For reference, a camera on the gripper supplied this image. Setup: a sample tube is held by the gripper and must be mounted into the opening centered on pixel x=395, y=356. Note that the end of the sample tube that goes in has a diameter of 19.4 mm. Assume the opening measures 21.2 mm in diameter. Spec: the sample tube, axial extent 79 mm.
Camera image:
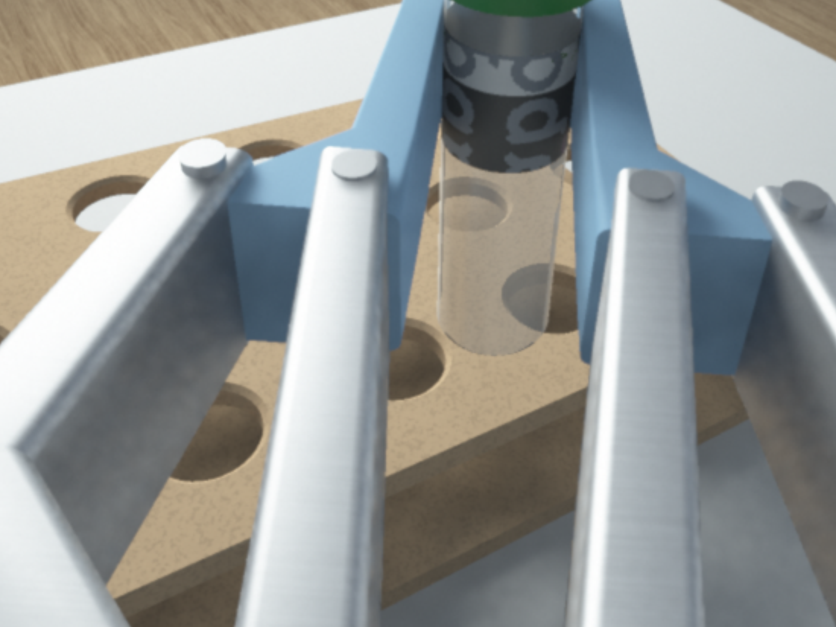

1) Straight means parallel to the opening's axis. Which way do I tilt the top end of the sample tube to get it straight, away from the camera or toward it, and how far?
Away from the camera, 2 degrees
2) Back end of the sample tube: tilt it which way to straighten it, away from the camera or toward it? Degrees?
Away from the camera, 2°
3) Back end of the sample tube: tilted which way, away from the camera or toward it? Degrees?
Toward the camera, 2°
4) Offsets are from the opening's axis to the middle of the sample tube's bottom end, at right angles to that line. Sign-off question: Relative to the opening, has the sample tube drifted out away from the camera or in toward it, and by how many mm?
In toward the camera, 20 mm
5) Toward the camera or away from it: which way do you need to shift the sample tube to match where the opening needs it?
Away
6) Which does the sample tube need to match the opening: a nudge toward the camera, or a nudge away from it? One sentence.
It needs a nudge away from the camera.
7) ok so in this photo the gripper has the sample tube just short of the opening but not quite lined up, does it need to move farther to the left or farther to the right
farther to the left
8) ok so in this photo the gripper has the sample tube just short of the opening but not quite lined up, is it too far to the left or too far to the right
too far to the right
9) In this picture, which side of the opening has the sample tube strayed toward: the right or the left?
It has strayed toward the right.
